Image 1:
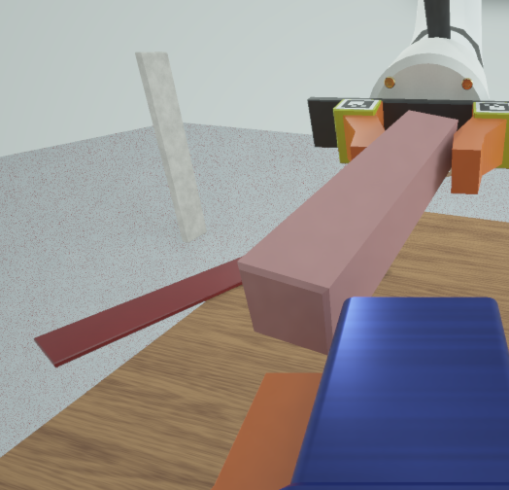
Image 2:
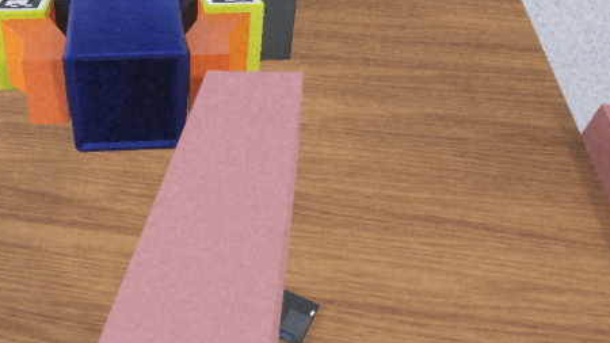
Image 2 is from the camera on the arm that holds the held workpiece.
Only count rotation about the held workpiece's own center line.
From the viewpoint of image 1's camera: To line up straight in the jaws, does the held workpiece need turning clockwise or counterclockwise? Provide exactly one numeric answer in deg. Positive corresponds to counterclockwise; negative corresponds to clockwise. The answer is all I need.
5.5
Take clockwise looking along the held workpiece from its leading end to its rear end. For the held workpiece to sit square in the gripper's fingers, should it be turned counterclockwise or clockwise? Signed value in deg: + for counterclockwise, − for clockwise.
5.5
